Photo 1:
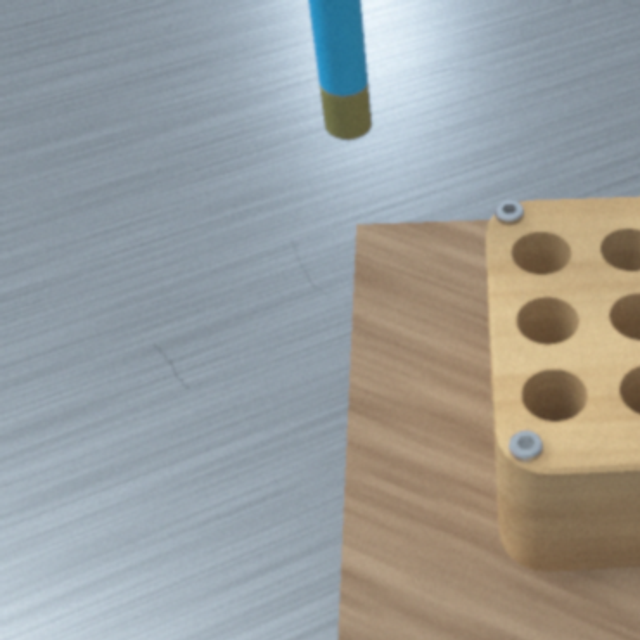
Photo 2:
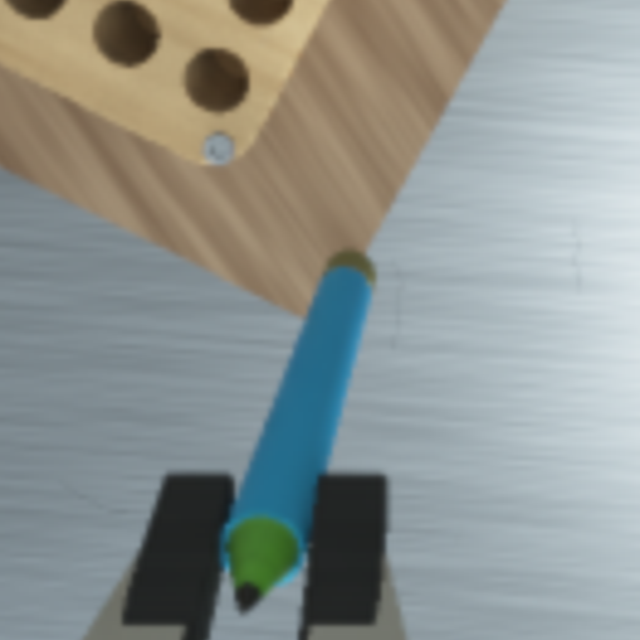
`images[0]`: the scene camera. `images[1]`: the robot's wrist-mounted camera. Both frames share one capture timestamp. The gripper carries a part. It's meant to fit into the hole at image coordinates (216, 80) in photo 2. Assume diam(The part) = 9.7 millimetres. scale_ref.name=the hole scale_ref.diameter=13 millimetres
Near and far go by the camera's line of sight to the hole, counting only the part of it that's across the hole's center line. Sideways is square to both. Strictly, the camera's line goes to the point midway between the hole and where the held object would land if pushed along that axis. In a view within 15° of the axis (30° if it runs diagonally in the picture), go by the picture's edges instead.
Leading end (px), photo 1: (348, 128)
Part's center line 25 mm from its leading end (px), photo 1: (337, 22)
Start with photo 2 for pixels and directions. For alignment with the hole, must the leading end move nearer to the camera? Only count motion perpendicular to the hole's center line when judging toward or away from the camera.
Yes
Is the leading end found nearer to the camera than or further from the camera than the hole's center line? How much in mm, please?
Further, 18.1 mm
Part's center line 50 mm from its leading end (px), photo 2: (320, 369)
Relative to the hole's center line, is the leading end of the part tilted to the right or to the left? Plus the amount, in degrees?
Right, 2°
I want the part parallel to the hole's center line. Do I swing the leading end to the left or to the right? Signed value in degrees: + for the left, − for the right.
2
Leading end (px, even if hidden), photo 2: (350, 273)
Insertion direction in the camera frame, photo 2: [0.03, -0.32, 0.95]
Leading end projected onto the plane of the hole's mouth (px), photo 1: (361, 209)
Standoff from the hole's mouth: 22.5 mm
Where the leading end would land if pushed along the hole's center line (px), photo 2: (357, 237)
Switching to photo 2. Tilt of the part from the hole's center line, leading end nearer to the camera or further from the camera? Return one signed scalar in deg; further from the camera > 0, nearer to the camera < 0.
1
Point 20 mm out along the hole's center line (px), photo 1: (542, 182)
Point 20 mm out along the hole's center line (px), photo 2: (199, 101)
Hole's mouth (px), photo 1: (541, 252)
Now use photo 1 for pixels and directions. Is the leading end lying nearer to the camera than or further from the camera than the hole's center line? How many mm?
Further, 16.6 mm
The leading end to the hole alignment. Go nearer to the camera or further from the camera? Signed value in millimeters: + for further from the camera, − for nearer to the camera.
-16.6
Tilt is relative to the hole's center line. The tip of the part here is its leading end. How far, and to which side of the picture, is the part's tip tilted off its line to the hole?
2° to the left
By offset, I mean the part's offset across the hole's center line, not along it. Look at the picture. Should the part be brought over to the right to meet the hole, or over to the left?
right
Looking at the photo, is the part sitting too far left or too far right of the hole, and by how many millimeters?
Too far left, 38.3 mm
